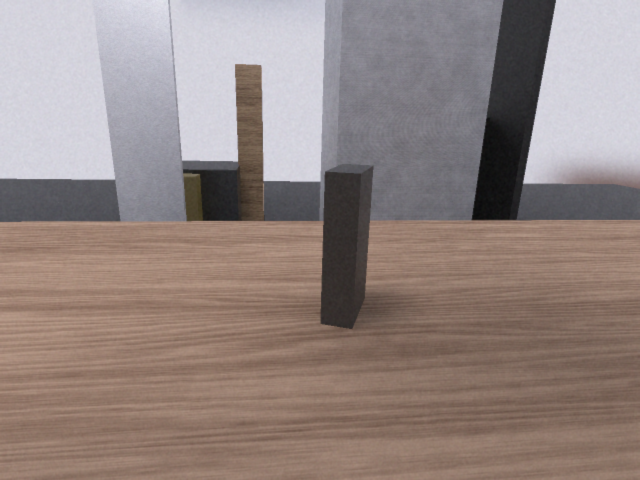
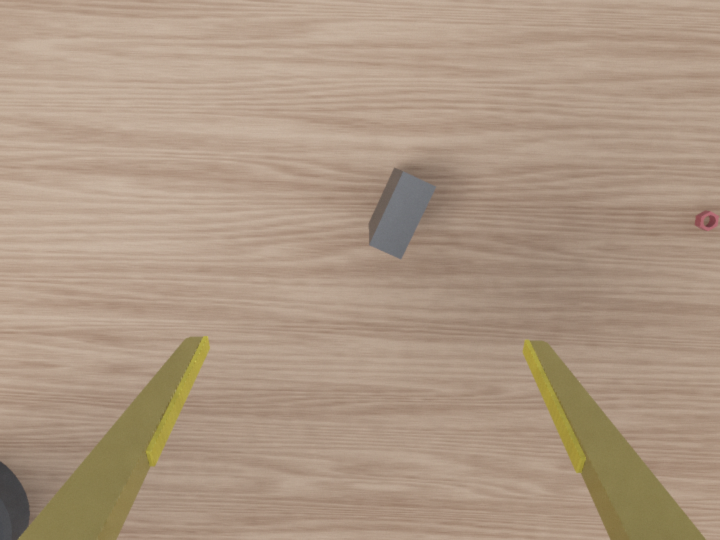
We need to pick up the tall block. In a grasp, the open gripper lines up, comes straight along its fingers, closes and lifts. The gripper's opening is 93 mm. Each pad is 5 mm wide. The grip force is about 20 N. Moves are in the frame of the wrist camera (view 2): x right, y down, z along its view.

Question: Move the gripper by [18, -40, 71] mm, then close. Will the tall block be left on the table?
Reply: No.

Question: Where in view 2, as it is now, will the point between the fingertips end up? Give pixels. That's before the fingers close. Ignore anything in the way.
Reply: [403, 229]

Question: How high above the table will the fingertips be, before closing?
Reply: 65 mm

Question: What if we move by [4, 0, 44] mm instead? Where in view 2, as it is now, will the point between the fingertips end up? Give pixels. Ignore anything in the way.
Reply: [375, 326]

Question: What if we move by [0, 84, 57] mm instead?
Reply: [364, 526]
